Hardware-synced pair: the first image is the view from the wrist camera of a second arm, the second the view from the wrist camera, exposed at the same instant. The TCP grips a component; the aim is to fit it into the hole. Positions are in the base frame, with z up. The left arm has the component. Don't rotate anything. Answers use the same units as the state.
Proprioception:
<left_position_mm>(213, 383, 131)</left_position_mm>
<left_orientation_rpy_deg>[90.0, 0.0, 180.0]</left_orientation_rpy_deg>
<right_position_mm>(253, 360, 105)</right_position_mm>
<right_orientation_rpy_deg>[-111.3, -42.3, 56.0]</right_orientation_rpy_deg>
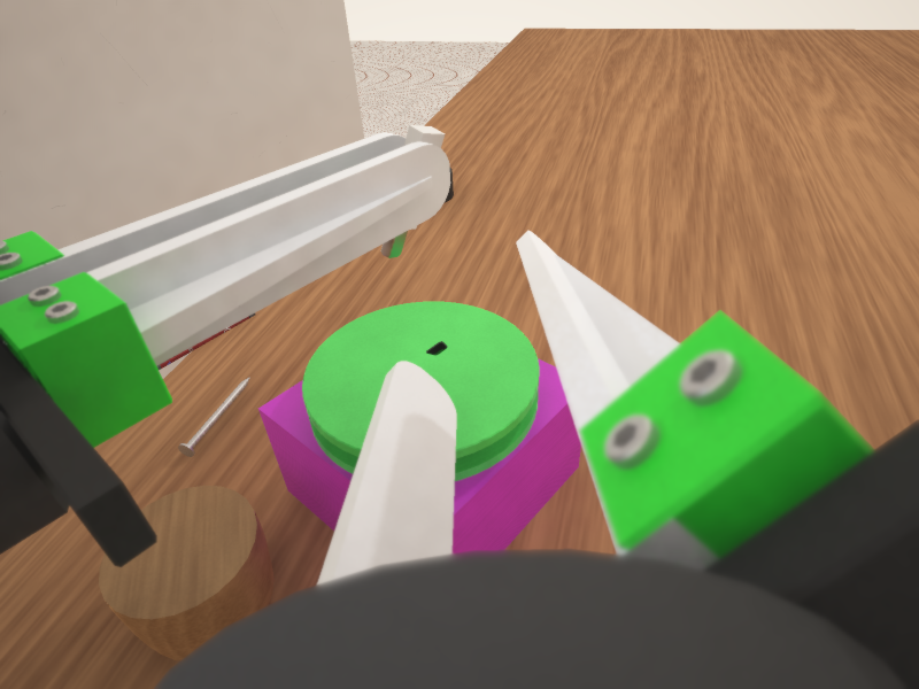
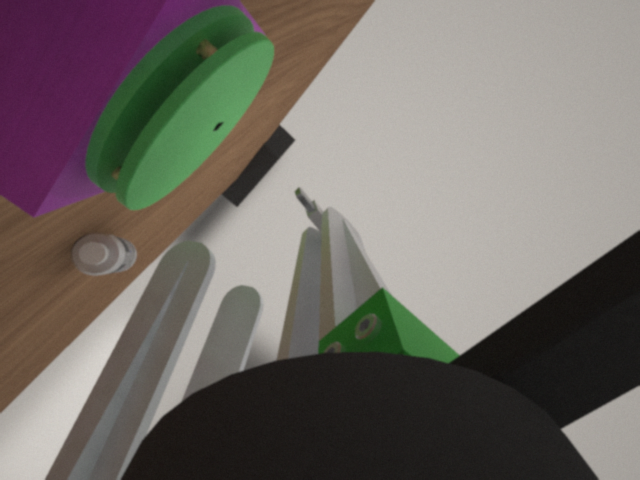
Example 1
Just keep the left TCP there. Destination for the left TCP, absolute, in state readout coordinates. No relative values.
(213, 383, 131)
